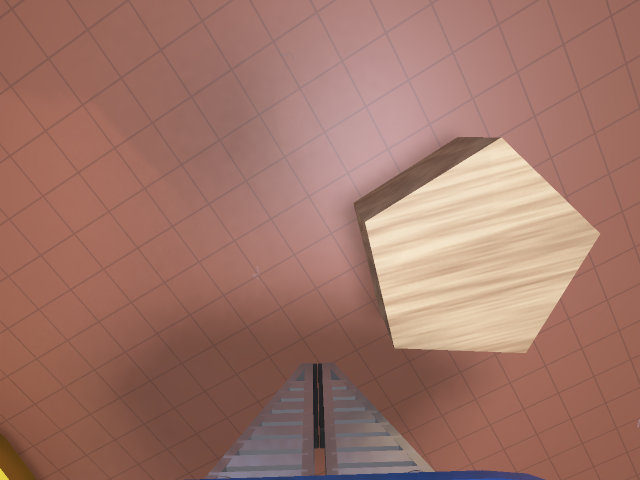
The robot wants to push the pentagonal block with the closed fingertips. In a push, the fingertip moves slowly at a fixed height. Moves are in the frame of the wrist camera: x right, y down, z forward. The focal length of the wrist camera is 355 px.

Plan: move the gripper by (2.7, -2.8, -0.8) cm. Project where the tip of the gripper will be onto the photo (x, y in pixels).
(406, 290)

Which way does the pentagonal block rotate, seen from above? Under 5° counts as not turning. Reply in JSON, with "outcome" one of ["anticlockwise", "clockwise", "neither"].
{"outcome": "neither"}

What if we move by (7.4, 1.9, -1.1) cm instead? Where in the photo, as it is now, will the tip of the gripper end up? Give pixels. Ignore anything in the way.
(567, 450)

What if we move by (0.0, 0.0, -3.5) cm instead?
(316, 429)
